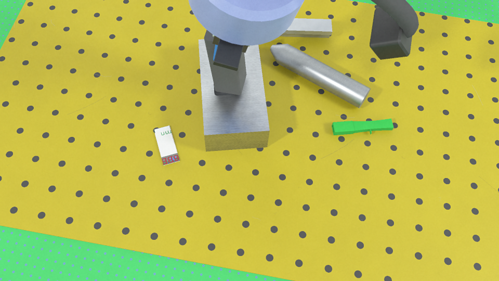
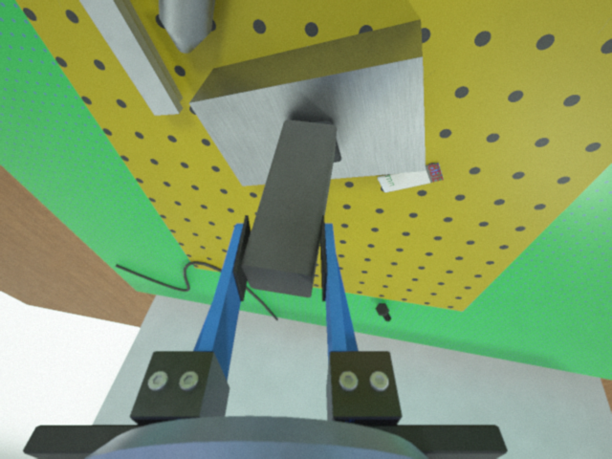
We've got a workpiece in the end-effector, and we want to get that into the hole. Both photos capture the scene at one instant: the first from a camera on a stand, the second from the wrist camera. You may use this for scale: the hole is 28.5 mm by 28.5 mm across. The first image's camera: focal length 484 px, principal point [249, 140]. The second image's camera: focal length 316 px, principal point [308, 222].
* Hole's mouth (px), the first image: [227, 83]
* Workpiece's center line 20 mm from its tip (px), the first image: [229, 70]
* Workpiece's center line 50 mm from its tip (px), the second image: [292, 219]

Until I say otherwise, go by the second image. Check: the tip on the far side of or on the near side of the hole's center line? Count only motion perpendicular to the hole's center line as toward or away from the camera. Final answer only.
Near side

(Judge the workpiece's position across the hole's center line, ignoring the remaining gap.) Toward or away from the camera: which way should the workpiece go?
Away from the camera
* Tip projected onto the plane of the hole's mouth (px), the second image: [310, 140]
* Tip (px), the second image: [310, 142]
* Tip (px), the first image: [230, 82]
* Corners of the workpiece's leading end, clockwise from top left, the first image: [221, 69], [247, 72], [241, 95], [214, 91]

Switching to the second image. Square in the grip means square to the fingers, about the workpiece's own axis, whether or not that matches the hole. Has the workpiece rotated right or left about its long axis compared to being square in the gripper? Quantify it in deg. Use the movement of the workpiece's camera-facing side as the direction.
Left, 0.2 deg

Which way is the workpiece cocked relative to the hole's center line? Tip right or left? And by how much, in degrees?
Left, 2.1 deg

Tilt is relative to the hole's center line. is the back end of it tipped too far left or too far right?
right
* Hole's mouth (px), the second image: [312, 145]

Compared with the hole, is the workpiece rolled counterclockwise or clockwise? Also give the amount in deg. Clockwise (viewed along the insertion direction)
Clockwise, 17.9 deg

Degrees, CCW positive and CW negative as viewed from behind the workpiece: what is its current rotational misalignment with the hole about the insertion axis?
-17.9°
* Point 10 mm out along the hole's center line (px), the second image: [309, 157]
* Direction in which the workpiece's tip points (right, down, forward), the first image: [0.06, 0.46, 0.89]

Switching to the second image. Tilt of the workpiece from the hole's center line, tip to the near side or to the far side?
Near side
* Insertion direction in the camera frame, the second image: [0.18, -0.80, 0.58]
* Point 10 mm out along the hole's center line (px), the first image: [227, 77]
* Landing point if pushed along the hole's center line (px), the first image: [230, 83]
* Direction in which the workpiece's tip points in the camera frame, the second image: [0.16, -0.85, 0.51]
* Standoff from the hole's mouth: 2.0 mm

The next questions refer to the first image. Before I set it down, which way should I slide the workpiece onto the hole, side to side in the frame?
Left

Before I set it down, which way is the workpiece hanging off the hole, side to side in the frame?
Right
